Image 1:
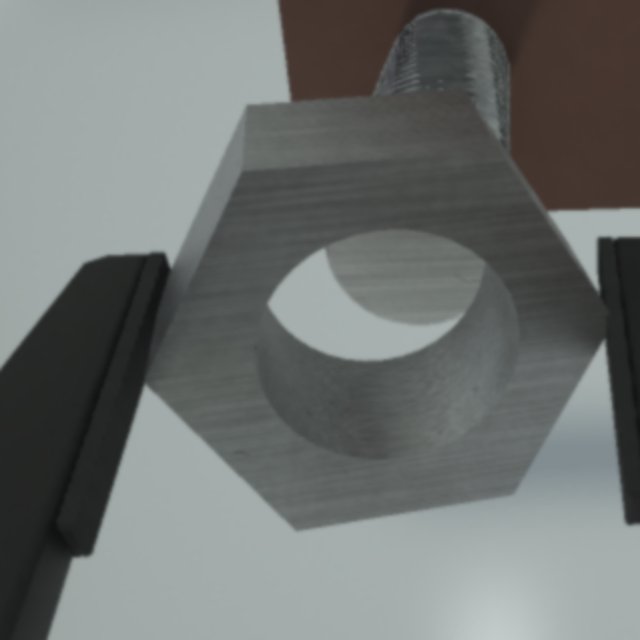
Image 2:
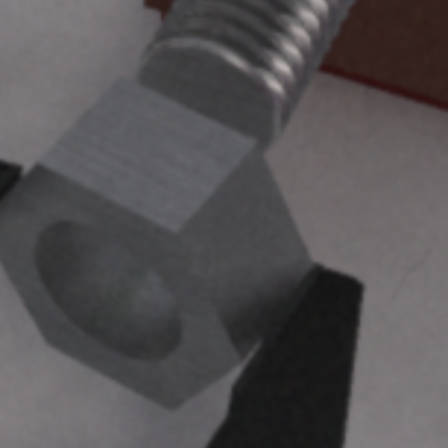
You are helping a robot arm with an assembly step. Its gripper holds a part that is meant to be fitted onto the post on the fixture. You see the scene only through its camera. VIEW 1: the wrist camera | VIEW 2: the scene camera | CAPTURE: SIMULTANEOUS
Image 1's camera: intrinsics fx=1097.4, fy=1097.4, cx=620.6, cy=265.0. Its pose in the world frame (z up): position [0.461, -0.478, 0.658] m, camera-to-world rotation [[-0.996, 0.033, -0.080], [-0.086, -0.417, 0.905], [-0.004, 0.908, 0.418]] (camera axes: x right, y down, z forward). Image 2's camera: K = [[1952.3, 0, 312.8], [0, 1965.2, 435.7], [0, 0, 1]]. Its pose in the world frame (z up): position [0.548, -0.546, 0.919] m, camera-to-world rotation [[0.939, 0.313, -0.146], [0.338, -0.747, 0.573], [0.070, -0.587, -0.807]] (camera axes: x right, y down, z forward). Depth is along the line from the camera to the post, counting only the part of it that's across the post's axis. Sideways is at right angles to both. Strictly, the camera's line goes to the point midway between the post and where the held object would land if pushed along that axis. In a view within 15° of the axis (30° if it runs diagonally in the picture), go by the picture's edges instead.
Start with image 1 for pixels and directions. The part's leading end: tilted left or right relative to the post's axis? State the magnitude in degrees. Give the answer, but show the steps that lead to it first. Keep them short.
Leading end at [374, 262]
20 mm back along its center line: [391, 347]
If it were straight, that would be at [352, 350]
The difference has a component of 38.3 px right
At about 10.68 px/mm, that's 38.3 / 10.68 = 3.6 mm
Its rear end leans asin(3.6 / 20) = 10° that way, so its leading end points left
Answer: 10° left

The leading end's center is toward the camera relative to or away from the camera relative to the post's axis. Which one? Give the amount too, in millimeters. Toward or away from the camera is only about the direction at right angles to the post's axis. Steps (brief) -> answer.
Image 1: leading end at [374, 262], post at [417, 247]
Image 2: leading end at [187, 203], post at [205, 106]
Let g be the gap along the axis, d the offset away from image 1's camera, and s the offset to the right in image 1
s ≈ -4.5 mm
In image 1 it looks 2.5 mm out along the axis: 0.41 g + 0.91 d + 0.04 s = 2.5
In image 2 it looks 13.4 mm out along the axis: 0.75 g - 0.66 d + 0.05 s = 13.4
Solving: g = 14.9 mm, d = -3.8 mm
Answer: 3.8 mm toward

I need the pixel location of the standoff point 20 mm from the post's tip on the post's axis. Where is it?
[404, 321]

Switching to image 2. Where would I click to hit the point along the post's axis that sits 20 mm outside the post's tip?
[152, 198]

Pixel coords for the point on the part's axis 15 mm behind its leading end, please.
[129, 268]

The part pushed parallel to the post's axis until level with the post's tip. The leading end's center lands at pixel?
[225, 136]

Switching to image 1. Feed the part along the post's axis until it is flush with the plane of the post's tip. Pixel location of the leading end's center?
[387, 213]

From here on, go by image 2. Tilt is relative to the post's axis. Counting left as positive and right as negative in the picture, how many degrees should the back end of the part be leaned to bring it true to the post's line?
-10°
